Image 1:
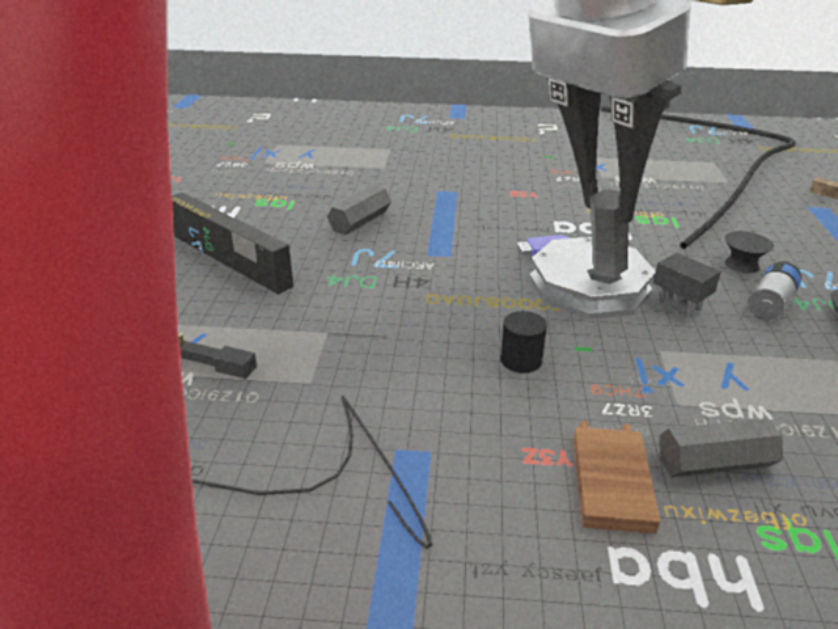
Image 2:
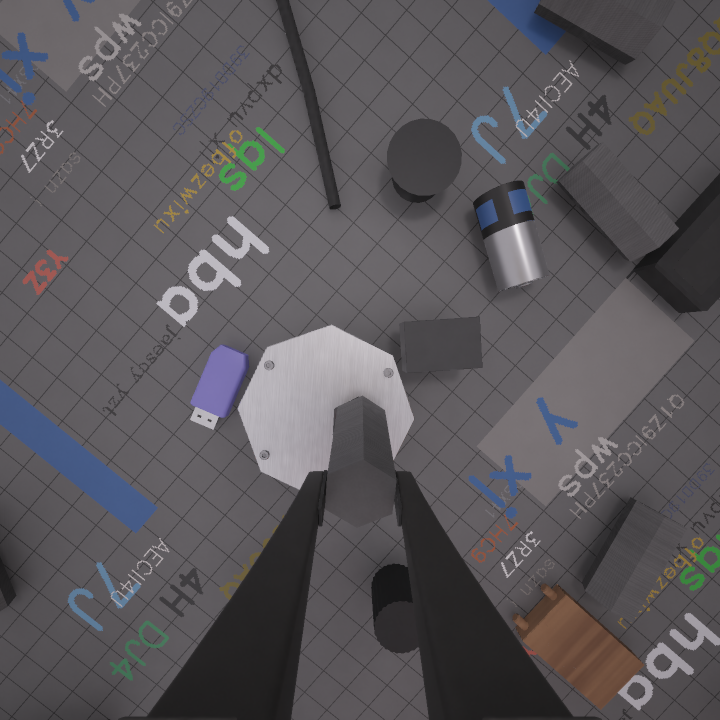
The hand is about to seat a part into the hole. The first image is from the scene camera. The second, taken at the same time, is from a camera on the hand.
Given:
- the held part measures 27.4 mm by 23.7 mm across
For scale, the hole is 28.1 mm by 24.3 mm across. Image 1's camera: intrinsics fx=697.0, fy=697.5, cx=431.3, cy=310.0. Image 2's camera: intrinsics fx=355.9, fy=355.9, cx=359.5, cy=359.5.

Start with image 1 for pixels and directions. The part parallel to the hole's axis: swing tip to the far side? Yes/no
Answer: No
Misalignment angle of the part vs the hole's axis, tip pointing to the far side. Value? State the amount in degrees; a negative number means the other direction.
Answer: 10
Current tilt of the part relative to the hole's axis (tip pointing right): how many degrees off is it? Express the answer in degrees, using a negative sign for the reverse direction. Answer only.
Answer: 8
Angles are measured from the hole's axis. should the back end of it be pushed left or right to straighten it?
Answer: right
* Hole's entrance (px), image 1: [604, 274]
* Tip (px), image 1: [610, 266]
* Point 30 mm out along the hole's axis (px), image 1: [610, 238]
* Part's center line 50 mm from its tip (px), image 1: [609, 209]
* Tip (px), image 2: [360, 420]
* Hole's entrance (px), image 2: [356, 423]
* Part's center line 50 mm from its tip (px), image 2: [360, 479]
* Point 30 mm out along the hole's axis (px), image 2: [357, 438]
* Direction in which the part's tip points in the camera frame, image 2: [0.00, -0.27, 0.96]
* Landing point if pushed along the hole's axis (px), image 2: [360, 417]
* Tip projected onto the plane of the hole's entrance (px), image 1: [608, 274]
